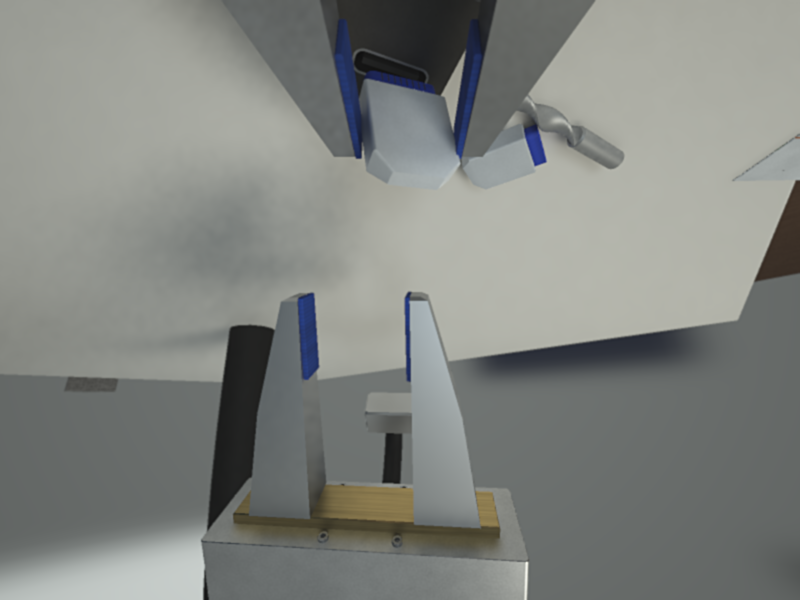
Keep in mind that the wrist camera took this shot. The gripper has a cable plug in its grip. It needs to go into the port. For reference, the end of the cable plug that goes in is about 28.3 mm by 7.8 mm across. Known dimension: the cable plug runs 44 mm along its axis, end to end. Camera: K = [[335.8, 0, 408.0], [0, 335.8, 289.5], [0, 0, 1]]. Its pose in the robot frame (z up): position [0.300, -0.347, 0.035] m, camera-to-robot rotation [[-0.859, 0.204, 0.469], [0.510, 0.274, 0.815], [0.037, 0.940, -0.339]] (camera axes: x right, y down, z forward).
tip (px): (399, 86)
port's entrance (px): (391, 71)
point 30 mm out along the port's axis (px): (392, 131)
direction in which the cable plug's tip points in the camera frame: [-0.14, -0.94, 0.32]
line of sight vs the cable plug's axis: 40 degrees
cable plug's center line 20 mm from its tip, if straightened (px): (401, 126)
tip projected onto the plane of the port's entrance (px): (399, 75)

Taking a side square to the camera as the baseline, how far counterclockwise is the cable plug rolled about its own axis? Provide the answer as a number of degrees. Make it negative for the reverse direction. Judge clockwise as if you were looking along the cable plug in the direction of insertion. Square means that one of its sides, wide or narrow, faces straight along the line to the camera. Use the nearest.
-28

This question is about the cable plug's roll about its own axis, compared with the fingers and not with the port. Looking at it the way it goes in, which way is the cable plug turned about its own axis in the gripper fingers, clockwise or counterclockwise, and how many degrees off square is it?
21° clockwise

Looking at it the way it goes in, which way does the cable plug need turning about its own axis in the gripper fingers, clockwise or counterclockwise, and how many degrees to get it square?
21° counterclockwise

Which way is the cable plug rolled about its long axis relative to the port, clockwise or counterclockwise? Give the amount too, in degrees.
1 degree counterclockwise

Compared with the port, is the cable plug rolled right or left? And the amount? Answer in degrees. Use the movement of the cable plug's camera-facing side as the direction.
1 degree left

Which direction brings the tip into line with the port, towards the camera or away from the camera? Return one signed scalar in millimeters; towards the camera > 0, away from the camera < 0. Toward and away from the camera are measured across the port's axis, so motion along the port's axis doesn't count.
1.8

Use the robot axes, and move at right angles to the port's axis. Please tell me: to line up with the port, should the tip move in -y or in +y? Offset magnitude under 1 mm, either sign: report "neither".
-y

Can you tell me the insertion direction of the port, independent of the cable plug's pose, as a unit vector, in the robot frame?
[0.00, 0.00, -1.00]

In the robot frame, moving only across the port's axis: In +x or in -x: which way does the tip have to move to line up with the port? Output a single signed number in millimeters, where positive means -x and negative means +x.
-1.8

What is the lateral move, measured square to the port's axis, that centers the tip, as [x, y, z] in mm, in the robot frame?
[1.8, -3.2, 0.0]

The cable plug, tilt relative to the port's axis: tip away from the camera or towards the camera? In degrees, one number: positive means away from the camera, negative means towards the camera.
-1

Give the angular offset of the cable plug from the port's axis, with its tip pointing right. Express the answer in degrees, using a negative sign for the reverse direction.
-6

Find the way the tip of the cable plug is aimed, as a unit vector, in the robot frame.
[0.08, -0.07, -0.99]
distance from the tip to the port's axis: 3.6 mm
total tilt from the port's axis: 6 degrees
